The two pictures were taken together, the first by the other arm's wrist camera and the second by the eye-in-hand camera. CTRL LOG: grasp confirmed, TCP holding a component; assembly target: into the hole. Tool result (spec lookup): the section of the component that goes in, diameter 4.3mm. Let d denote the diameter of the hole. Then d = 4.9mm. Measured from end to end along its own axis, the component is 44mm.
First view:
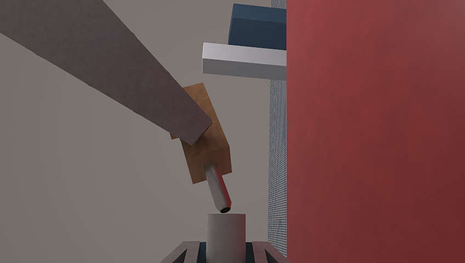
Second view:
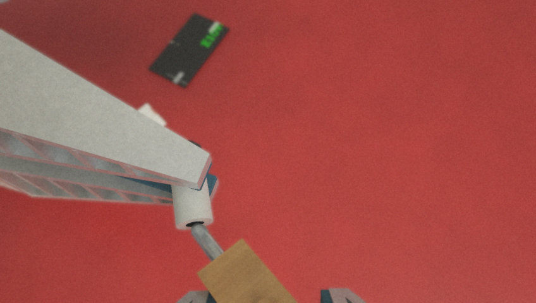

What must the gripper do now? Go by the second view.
Swing the component's rear end 23.5° to the left and 23.2° away from the viewer, pivoting on its tip. Then guide it straight in.
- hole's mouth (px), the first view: [226, 213]
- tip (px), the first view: [225, 210]
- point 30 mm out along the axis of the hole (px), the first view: [227, 103]
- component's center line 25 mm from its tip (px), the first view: [201, 140]
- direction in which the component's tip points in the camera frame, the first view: [0.31, 0.70, -0.64]
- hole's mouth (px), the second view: [194, 224]
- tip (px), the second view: [195, 227]
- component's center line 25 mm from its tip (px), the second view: [251, 299]
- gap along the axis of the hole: 0.9 mm
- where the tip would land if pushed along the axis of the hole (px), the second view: [194, 223]
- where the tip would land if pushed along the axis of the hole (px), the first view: [225, 213]
